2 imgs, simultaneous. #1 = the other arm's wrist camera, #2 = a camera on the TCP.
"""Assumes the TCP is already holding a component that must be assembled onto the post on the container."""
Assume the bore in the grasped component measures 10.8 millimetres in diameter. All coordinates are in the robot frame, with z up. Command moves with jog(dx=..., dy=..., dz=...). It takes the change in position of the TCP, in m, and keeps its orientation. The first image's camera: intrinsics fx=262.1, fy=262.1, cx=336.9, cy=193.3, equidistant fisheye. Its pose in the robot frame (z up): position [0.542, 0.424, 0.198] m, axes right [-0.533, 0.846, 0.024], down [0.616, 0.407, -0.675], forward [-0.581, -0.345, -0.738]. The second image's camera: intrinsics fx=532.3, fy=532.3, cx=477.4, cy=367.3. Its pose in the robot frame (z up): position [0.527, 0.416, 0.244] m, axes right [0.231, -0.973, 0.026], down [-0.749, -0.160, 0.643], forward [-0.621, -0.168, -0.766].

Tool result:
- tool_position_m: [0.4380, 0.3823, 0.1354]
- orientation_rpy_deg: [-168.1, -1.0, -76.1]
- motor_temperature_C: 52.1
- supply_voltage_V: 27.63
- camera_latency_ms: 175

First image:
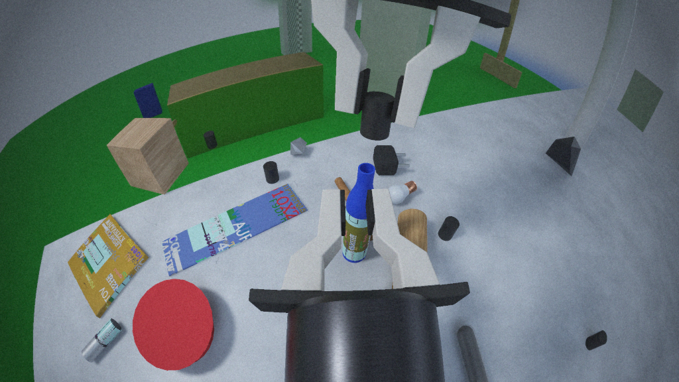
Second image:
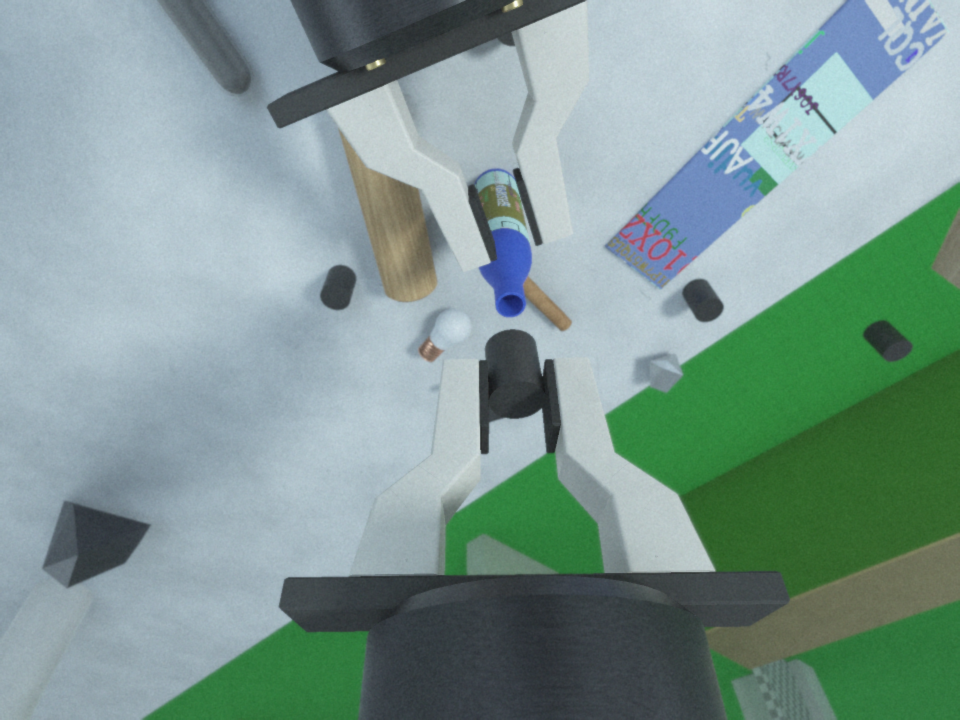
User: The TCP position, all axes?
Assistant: [0.4380, 0.3823, 0.1354]
